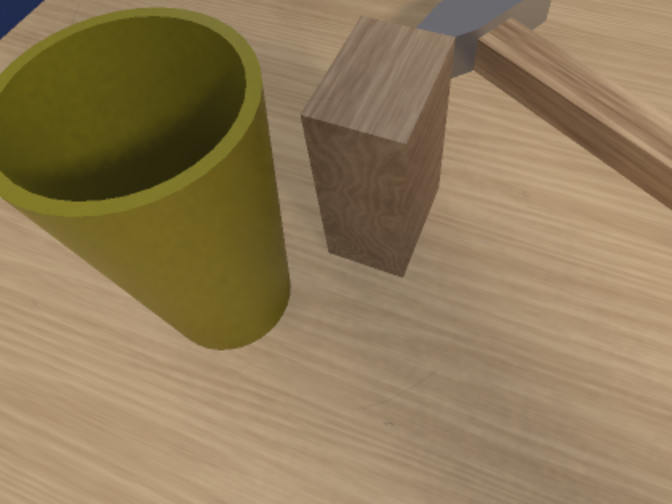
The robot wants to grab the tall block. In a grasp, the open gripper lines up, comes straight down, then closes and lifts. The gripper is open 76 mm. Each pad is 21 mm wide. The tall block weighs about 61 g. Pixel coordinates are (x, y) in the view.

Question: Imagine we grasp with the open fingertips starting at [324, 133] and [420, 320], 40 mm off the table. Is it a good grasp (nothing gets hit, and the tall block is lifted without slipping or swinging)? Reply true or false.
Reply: false
